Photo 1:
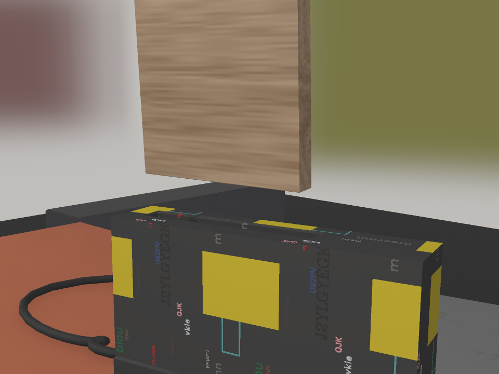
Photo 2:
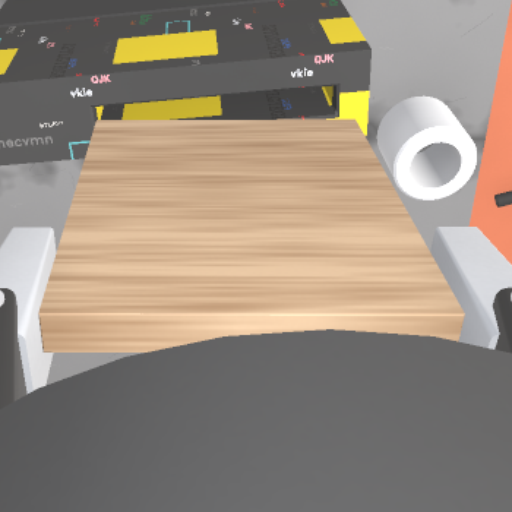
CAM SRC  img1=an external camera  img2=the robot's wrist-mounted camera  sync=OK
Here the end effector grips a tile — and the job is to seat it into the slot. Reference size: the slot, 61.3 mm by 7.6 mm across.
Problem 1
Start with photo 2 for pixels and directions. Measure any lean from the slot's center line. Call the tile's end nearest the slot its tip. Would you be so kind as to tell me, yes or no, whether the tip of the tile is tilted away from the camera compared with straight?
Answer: Yes
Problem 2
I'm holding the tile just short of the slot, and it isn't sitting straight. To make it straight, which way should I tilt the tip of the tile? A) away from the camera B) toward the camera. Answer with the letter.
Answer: B
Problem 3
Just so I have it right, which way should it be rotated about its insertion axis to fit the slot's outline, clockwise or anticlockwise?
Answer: Anticlockwise
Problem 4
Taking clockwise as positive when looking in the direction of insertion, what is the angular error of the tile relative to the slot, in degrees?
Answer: 5°
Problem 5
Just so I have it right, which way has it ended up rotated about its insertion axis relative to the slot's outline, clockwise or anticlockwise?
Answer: Clockwise
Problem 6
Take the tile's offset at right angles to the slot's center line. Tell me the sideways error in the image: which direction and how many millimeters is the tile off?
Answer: Right, 2.1 mm
